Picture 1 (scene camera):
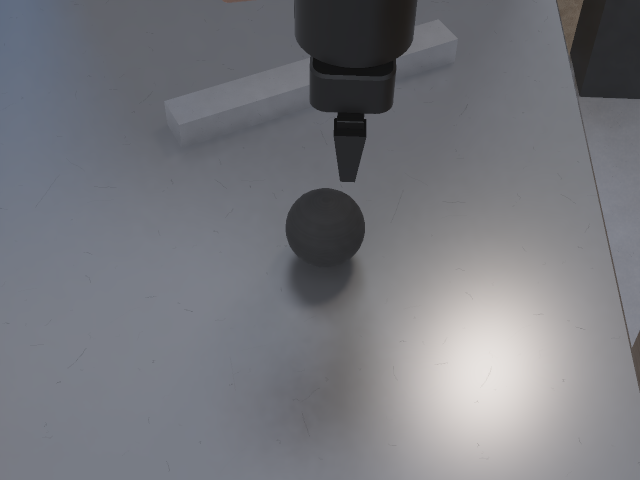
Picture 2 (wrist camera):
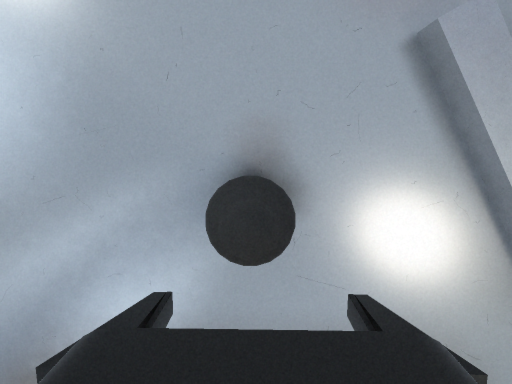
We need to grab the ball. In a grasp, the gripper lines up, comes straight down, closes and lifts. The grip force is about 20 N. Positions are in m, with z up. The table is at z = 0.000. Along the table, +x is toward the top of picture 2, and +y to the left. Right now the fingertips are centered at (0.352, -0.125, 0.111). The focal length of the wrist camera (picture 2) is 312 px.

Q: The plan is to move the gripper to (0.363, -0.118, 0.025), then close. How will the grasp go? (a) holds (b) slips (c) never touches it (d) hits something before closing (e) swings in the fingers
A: a

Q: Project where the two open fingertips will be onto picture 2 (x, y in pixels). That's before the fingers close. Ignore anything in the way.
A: (197, 223) and (302, 224)

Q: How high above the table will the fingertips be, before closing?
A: 0.025 m

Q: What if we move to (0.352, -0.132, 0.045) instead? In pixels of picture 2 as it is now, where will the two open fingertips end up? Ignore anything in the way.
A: (213, 248) and (328, 249)

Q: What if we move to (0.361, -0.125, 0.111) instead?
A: (172, 281) and (348, 283)

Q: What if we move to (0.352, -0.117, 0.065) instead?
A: (181, 260) and (308, 261)

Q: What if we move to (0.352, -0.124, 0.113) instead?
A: (168, 304) and (345, 307)
